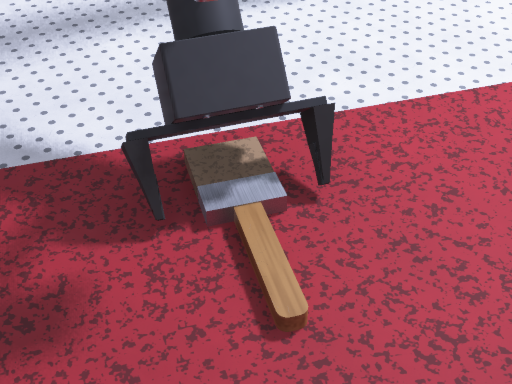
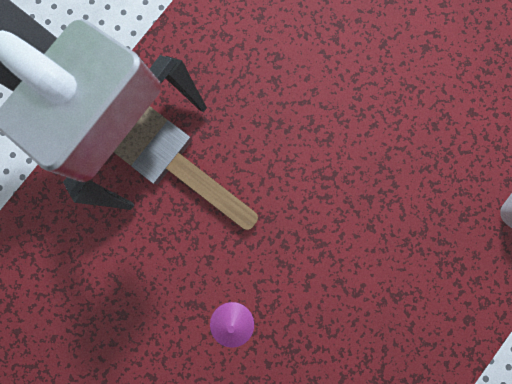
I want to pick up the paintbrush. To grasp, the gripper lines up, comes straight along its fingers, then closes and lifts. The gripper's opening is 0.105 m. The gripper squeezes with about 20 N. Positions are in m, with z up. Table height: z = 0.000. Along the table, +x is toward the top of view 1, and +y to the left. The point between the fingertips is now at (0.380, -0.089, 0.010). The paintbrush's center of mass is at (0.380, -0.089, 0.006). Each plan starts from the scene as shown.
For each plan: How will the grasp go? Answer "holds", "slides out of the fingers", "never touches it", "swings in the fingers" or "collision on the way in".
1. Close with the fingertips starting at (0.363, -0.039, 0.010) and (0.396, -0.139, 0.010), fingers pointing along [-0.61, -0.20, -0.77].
holds
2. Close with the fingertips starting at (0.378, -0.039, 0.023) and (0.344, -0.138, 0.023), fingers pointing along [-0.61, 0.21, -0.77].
never touches it
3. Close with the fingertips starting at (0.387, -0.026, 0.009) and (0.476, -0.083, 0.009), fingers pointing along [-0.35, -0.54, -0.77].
slides out of the fingers
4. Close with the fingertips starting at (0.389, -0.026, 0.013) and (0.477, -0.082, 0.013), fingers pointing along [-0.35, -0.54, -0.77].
slides out of the fingers
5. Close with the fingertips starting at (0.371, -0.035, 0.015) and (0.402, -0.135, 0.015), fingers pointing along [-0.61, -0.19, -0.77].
slides out of the fingers
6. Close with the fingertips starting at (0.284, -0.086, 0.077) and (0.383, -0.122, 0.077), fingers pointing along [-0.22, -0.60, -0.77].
never touches it
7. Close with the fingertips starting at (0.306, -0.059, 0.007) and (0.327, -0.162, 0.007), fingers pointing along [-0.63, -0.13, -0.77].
holds
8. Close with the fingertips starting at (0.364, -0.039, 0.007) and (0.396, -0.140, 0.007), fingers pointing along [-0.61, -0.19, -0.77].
holds
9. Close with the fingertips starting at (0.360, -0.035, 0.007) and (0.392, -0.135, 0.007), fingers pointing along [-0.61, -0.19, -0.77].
holds
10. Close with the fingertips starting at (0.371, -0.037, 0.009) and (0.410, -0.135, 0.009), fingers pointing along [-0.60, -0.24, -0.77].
holds
